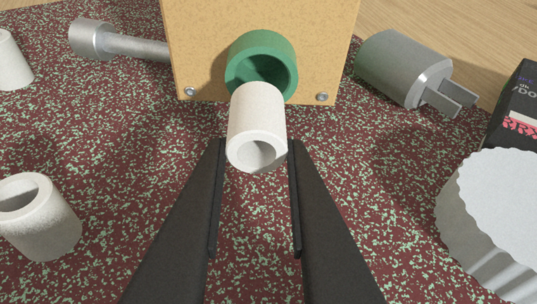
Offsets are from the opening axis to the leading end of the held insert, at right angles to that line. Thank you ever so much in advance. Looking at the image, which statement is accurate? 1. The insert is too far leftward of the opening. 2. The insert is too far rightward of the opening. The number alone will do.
1
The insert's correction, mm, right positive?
1 mm
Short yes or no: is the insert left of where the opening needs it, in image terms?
Yes
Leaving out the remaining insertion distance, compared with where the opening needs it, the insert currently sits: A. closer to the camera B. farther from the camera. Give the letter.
B
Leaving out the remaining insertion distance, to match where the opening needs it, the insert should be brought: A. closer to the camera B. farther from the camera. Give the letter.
A
